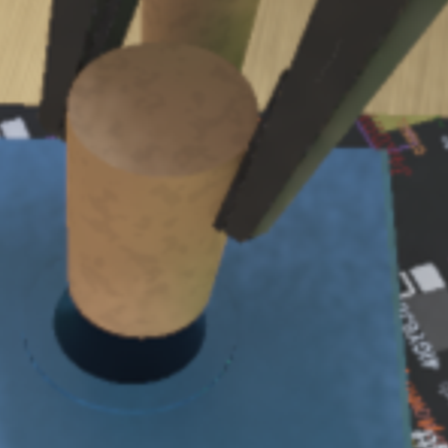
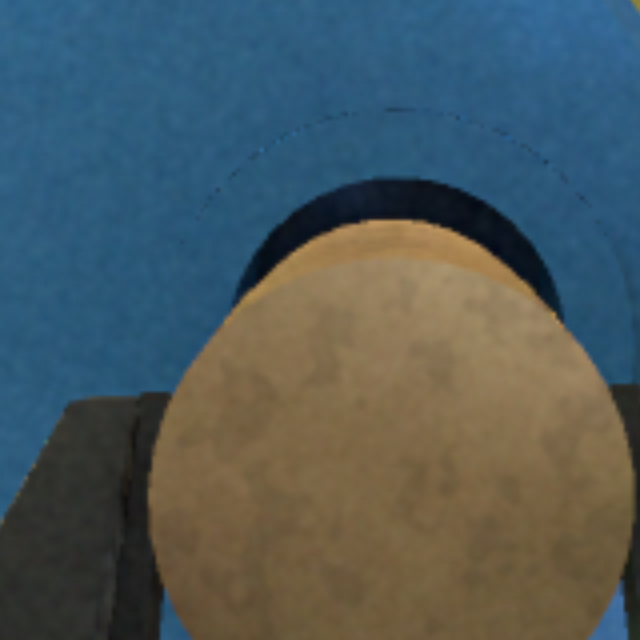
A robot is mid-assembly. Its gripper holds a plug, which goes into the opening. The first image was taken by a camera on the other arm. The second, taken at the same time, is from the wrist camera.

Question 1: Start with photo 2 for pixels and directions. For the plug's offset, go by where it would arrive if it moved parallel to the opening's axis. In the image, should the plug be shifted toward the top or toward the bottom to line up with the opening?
Toward the top
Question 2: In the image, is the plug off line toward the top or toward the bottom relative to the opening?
Toward the bottom
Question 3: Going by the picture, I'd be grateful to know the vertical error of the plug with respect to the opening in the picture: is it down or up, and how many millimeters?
Down, 1 mm
